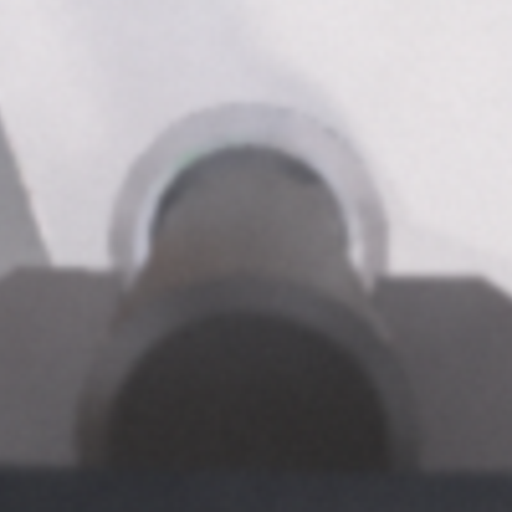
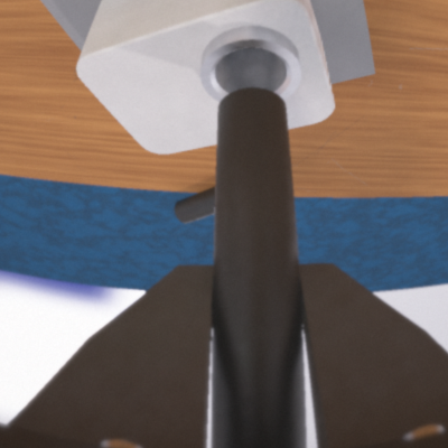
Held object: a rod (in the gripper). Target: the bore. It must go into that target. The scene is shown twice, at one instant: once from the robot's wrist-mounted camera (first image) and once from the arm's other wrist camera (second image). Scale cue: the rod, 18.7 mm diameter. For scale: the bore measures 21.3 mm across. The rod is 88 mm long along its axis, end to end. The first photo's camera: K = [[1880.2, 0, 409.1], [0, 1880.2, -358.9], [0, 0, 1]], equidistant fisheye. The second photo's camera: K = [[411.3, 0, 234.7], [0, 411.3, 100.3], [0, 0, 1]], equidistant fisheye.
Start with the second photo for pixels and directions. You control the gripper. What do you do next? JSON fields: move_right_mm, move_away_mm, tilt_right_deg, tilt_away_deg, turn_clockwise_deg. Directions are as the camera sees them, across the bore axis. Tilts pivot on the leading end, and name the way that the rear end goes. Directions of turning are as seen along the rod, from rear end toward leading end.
{"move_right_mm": 0.0, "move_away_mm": 0.1, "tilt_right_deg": 0, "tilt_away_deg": -2, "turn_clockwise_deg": 0}
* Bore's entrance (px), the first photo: (248, 245)
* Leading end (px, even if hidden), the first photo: (249, 260)
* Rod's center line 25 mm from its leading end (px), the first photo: (248, 293)
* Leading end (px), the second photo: (251, 105)
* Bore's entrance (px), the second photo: (251, 77)
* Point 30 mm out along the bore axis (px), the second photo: (253, 166)
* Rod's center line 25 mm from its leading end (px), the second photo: (254, 186)
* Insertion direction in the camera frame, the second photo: [0.00, -0.76, 0.65]
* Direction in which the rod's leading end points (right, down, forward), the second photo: [0.00, -0.78, 0.62]
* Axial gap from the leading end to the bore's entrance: 10.5 mm
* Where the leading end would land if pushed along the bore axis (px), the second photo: (251, 77)
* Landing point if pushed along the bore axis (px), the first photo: (248, 246)
